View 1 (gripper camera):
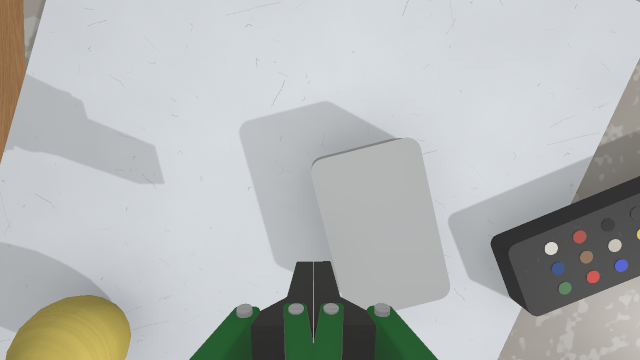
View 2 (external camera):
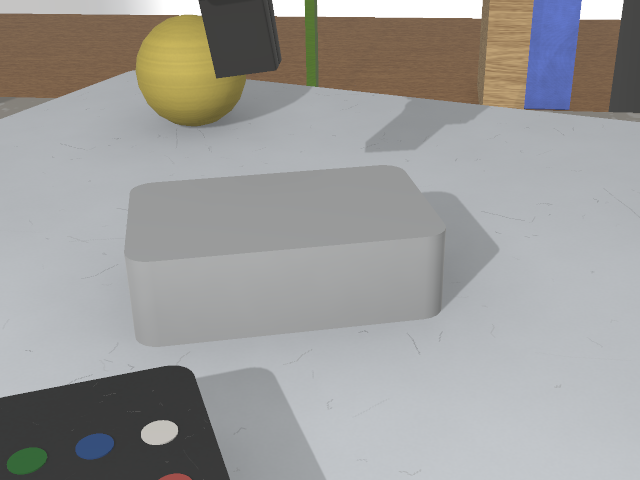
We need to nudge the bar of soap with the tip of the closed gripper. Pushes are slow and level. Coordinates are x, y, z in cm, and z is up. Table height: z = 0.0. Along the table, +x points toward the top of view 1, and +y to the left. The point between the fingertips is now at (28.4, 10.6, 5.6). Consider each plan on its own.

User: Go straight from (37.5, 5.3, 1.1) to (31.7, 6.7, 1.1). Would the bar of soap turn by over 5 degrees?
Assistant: No.

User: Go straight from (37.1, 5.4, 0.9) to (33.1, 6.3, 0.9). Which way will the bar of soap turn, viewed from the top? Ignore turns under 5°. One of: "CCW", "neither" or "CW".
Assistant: neither
